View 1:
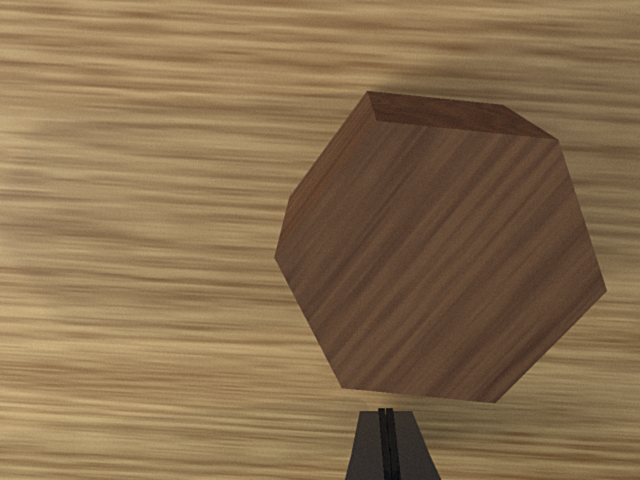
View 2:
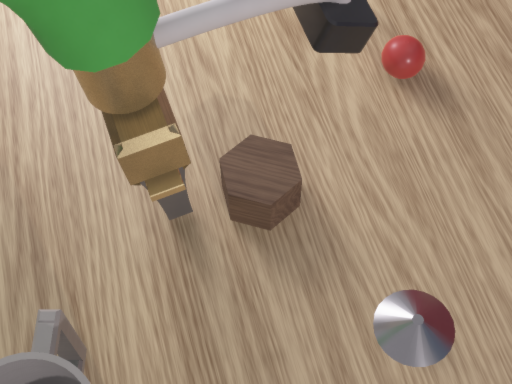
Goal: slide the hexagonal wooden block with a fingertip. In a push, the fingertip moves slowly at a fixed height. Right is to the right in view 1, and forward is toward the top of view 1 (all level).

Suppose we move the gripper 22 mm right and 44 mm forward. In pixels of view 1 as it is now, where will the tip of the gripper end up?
(492, 274)

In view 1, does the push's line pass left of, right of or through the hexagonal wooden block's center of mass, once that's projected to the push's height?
Right of it

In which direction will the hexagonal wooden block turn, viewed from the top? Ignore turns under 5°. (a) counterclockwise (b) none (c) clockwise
a
